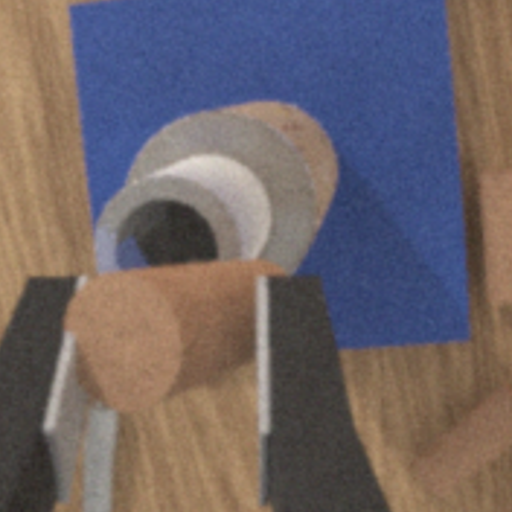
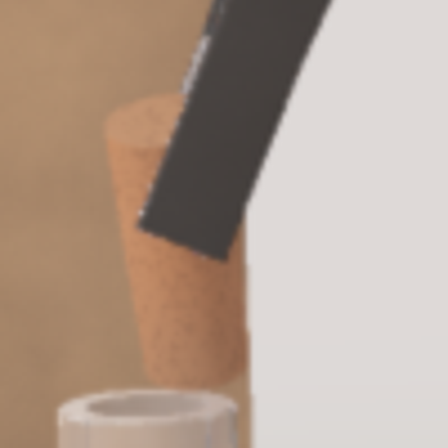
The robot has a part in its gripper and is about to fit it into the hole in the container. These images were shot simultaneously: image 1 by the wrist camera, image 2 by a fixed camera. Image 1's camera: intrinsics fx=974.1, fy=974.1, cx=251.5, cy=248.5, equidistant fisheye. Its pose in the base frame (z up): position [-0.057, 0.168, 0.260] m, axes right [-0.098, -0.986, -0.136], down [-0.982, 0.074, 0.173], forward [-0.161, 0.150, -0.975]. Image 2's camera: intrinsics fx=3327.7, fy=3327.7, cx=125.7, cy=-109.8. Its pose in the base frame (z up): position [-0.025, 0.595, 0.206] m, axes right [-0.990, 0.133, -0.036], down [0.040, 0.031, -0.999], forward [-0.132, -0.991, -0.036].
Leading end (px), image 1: (257, 306)
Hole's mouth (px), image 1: (165, 251)
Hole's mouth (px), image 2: (146, 405)
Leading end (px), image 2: (197, 364)
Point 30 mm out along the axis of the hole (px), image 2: (138, 157)
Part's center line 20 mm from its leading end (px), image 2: (179, 221)
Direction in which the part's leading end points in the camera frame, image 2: [0.12, 0.93, 0.35]
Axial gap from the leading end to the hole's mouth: 2.3 mm
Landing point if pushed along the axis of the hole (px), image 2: (198, 383)
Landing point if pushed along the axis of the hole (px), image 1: (259, 303)
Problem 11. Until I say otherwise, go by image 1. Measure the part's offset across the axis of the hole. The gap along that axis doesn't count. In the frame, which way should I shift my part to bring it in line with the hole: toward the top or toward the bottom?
top
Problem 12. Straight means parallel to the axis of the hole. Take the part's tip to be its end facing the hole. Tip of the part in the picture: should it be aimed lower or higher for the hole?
higher
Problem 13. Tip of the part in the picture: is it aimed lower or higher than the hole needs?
lower
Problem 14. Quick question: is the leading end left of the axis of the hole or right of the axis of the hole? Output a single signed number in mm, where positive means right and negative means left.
13.2
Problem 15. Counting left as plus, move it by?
13.2 mm
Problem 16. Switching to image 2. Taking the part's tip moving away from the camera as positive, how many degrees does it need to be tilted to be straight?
-19°
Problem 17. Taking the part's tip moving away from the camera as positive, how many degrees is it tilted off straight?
19°
